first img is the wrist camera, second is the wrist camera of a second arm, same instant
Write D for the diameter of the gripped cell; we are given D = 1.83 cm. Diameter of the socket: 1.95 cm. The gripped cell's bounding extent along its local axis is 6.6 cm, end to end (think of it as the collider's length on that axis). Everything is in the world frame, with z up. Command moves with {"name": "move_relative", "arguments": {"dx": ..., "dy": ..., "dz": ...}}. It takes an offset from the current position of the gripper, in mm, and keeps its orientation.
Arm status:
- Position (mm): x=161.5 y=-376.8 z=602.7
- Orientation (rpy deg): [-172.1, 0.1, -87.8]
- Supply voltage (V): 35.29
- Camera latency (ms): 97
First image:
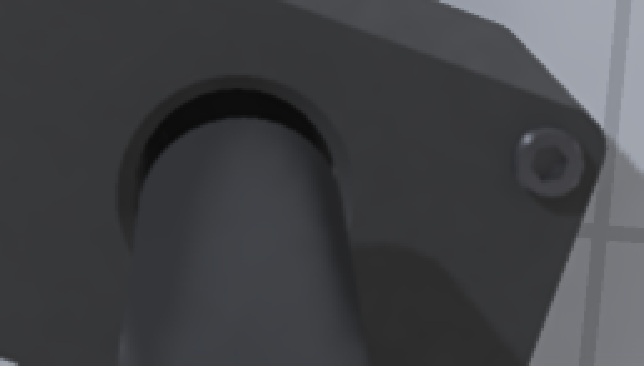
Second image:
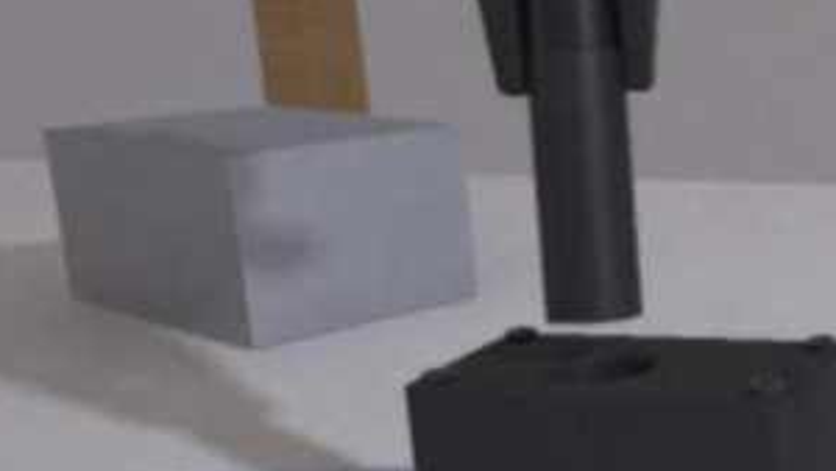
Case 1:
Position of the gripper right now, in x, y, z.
x=161.5 y=-376.8 z=602.7
